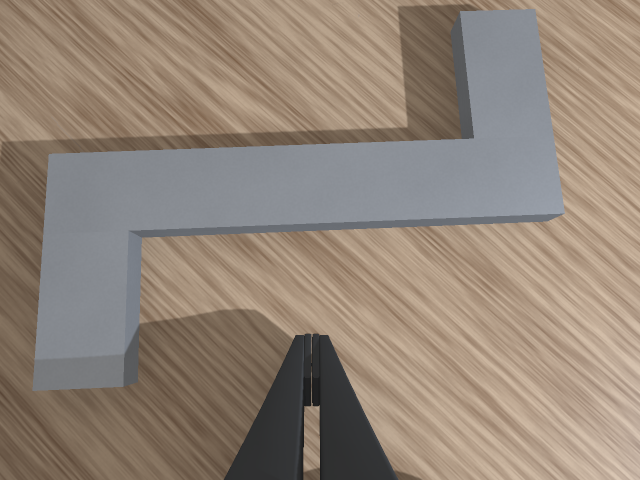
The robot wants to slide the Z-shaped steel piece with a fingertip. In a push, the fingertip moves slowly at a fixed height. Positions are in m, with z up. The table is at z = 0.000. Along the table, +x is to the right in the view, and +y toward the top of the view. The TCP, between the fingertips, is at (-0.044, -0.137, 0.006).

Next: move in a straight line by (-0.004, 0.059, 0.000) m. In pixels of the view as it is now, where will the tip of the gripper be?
(301, 162)

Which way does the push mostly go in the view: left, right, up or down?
up

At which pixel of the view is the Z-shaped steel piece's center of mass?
(305, 188)

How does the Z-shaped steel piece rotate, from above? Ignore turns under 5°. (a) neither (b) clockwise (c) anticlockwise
a

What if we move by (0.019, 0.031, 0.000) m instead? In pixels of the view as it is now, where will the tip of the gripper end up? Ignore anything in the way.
(373, 247)
